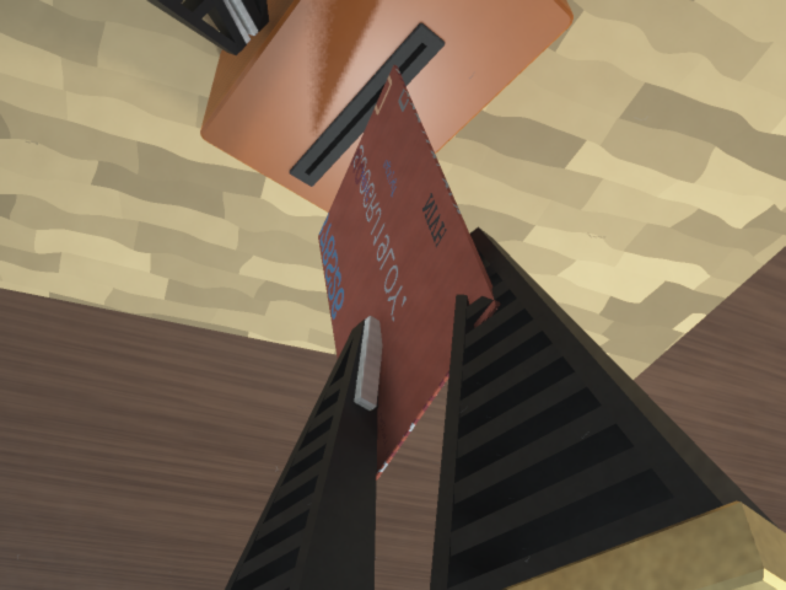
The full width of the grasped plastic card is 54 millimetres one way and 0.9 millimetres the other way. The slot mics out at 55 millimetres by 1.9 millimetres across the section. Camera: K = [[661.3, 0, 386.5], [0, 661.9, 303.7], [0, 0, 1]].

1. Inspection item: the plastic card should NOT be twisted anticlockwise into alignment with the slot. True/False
True

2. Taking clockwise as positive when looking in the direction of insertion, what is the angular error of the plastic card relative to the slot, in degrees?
-15°

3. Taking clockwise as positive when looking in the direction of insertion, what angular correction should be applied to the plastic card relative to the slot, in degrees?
15°

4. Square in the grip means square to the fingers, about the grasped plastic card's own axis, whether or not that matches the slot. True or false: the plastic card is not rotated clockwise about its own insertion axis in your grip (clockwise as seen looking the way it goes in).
True

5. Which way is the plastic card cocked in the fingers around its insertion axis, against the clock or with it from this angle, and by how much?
Against the clock, 15°

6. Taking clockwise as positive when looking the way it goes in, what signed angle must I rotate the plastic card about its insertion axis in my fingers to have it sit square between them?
15°

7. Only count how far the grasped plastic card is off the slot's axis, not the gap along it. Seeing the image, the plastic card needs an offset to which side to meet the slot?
The right

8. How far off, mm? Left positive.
2.1 mm

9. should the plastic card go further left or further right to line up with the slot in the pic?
further right

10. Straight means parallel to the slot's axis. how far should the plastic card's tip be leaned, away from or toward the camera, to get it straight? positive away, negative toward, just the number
-6°

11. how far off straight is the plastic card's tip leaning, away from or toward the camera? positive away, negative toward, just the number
+6°

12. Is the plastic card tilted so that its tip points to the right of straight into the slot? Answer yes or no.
no

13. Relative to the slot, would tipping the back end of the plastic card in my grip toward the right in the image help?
No

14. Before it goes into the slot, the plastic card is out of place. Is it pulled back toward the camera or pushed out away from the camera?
Pulled back
